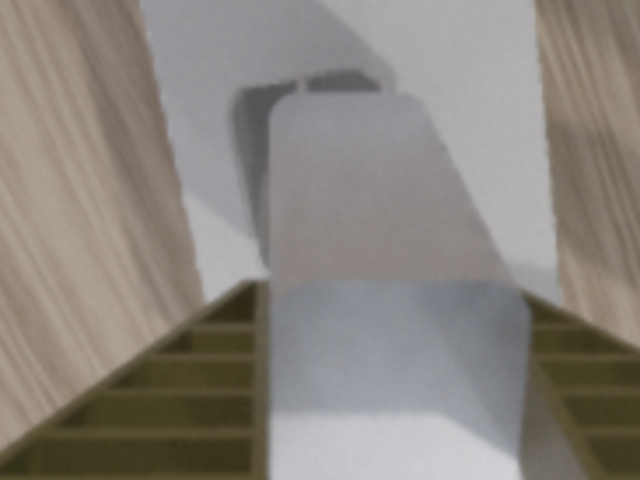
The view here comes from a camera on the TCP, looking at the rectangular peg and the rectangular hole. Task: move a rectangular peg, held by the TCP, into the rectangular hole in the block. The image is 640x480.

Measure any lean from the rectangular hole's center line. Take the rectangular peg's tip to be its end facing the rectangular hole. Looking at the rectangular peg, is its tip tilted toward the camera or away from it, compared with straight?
away
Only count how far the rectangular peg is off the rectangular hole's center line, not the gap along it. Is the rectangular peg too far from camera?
No
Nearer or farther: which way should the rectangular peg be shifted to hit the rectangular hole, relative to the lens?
Farther
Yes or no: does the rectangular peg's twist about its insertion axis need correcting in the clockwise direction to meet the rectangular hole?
No
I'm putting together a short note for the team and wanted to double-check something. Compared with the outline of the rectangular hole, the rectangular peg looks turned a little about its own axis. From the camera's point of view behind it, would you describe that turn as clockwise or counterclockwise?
Clockwise
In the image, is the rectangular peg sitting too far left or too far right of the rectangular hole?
Right
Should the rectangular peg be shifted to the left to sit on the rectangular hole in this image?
Yes
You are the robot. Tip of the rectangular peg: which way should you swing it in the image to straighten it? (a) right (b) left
a
